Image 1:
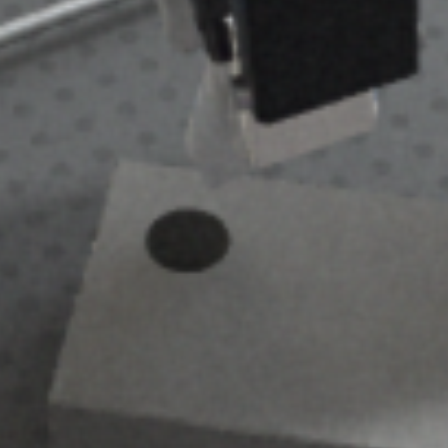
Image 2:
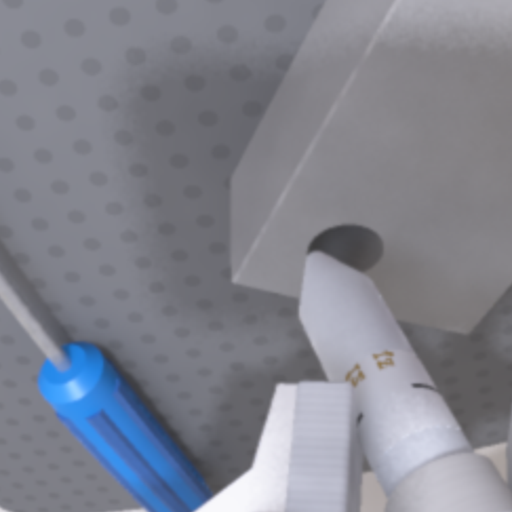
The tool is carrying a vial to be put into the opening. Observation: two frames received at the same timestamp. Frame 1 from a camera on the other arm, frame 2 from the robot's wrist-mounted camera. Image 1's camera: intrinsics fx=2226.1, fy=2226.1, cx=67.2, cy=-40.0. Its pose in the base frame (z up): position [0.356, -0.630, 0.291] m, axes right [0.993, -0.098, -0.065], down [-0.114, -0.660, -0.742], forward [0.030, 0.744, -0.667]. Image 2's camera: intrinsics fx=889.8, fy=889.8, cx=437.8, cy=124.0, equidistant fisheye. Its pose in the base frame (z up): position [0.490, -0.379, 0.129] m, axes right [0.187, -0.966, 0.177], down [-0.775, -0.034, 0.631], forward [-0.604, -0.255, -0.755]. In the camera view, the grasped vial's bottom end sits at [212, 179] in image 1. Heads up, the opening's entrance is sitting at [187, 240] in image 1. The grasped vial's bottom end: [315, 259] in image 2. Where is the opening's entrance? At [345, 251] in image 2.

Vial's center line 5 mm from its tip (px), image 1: [218, 163]
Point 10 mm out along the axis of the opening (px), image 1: [185, 196]
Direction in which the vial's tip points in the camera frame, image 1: [-0.12, 0.59, 0.80]
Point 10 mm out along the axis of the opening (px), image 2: [352, 296]
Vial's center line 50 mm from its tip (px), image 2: [446, 502]
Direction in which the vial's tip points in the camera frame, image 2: [-0.41, -0.49, 0.77]
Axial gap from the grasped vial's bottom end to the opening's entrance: 0.0064 m
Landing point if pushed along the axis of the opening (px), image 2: [312, 230]
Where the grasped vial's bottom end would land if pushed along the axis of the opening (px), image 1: [213, 207]

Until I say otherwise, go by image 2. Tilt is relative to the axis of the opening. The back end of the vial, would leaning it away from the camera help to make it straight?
Yes

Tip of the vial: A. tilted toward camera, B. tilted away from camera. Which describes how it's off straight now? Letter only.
B

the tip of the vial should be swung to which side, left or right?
right

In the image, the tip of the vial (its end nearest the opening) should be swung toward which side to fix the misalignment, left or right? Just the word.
right

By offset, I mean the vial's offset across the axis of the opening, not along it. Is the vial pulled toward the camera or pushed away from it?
pulled

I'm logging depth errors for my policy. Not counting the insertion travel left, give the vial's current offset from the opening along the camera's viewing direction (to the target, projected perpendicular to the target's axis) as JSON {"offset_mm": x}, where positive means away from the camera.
{"offset_mm": -6.0}

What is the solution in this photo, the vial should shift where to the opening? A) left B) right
B

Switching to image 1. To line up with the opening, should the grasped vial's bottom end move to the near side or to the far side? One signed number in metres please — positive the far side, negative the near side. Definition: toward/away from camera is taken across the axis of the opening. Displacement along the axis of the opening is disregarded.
-0.0067

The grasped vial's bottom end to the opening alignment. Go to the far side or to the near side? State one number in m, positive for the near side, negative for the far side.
0.0067
